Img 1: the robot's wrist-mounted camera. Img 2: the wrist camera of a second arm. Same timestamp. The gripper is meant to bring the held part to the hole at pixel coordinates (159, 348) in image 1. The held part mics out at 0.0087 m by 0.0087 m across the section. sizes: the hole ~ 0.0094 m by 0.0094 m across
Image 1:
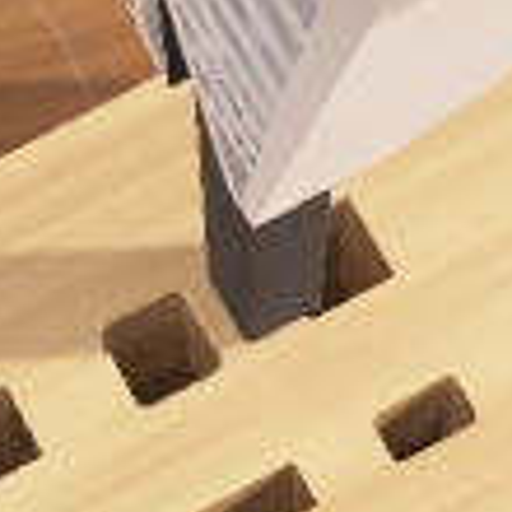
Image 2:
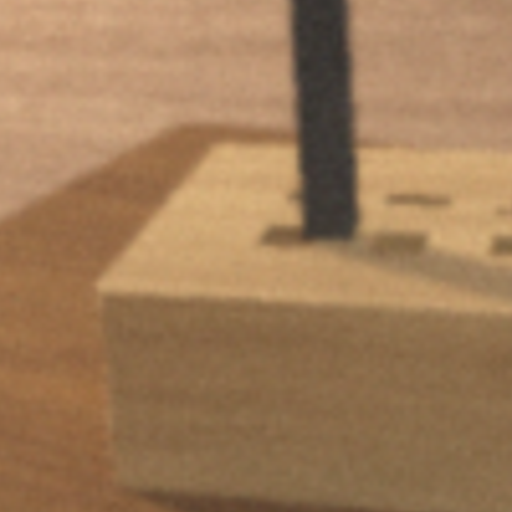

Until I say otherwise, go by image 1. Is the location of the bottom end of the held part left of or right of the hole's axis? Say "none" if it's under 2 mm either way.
Right

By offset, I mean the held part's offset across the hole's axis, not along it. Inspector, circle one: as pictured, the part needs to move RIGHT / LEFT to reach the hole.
Left

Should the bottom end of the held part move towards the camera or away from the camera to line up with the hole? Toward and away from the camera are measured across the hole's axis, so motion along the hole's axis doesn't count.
Towards

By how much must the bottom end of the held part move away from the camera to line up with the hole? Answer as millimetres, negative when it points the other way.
-4.8

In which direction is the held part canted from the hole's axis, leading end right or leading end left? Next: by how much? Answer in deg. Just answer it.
0°
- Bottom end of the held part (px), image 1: (264, 289)
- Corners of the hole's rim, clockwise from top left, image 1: (96, 330), (179, 286), (224, 365), (140, 410)
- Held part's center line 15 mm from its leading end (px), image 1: (264, 238)
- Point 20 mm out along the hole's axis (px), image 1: (149, 284)
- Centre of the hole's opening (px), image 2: (400, 241)
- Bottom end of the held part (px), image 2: (331, 231)
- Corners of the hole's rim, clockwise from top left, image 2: (378, 229), (432, 231), (423, 253), (367, 250)
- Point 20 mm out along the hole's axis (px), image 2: (395, 128)
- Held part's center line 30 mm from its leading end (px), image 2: (322, 62)
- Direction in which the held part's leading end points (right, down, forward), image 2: [0.06, 0.98, 0.21]
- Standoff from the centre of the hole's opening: 1.2 mm
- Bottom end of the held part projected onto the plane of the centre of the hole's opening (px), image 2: (331, 238)
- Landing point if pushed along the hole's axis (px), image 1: (264, 293)
